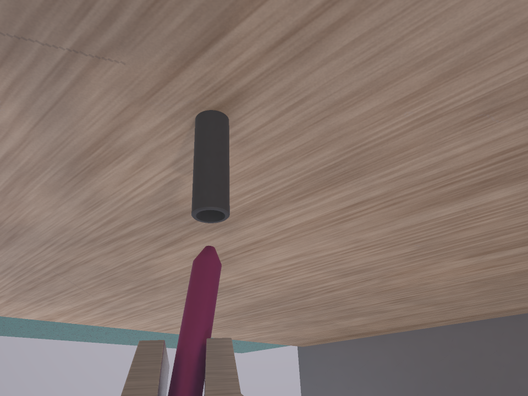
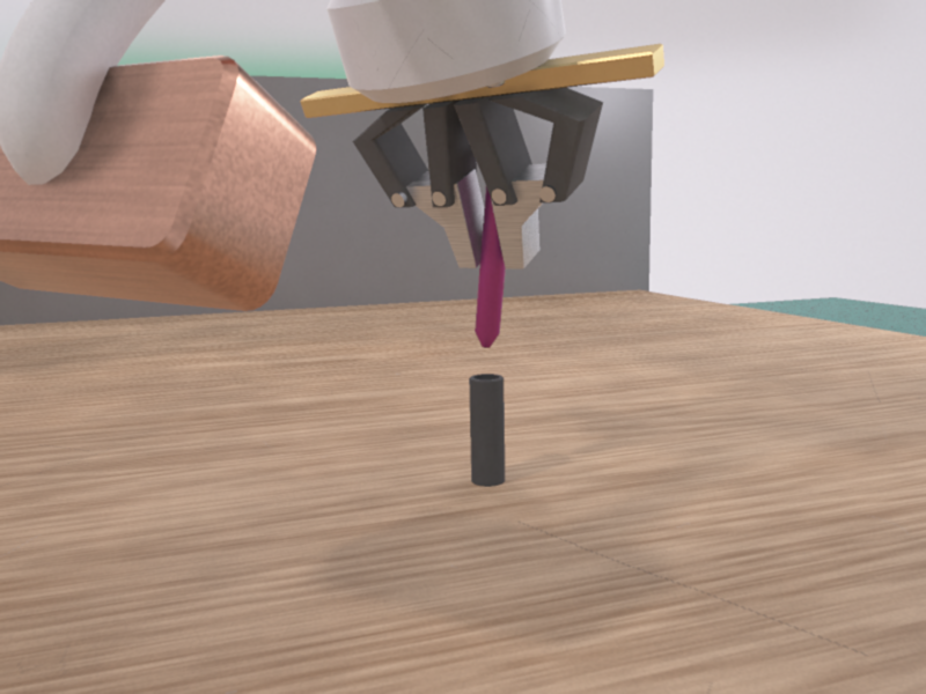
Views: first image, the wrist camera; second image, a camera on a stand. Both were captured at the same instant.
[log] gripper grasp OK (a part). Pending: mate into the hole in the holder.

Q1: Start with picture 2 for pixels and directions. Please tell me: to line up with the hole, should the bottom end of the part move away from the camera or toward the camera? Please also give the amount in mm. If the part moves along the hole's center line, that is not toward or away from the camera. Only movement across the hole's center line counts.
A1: toward, 0.1 mm
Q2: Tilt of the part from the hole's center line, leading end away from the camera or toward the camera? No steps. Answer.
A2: away
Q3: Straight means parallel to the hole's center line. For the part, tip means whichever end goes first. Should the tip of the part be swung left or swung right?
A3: It should be swung right.
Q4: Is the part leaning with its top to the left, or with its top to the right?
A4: Top to the right
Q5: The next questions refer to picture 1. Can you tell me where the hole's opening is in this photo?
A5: (210, 216)
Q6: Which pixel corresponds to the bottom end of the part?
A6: (210, 247)
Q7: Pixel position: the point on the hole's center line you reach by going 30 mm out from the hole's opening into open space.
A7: (209, 316)
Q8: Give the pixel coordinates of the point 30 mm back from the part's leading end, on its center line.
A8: (192, 354)
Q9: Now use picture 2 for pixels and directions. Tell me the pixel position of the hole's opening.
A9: (486, 377)
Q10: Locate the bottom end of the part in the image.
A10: (486, 346)
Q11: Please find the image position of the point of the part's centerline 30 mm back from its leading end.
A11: (493, 257)
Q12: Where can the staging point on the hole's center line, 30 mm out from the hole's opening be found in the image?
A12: (484, 287)
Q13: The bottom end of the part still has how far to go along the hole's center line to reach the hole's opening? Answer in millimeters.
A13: 10.2 mm
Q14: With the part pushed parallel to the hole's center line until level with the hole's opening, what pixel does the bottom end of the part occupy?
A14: (486, 377)
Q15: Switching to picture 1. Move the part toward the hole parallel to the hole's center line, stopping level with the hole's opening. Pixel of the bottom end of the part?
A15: (210, 216)
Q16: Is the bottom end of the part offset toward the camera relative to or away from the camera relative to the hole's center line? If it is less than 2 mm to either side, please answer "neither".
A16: neither
